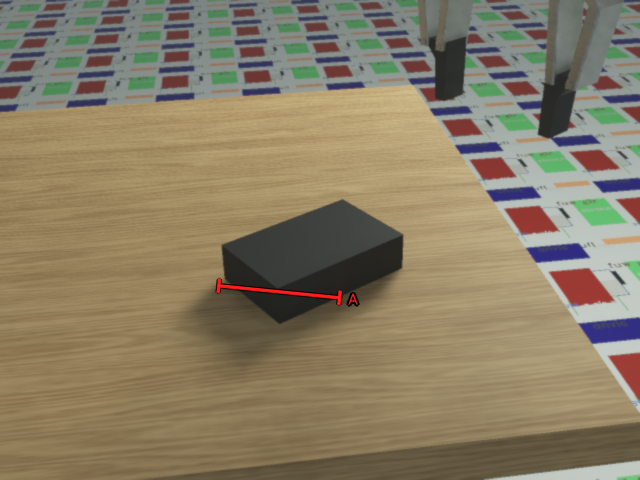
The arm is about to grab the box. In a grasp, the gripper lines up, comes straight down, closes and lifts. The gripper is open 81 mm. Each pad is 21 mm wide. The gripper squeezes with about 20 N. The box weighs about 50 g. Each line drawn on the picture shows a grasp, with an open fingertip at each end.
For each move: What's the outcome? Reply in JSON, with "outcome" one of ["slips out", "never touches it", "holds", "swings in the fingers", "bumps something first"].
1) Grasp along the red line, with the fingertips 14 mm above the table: {"outcome": "slips out"}
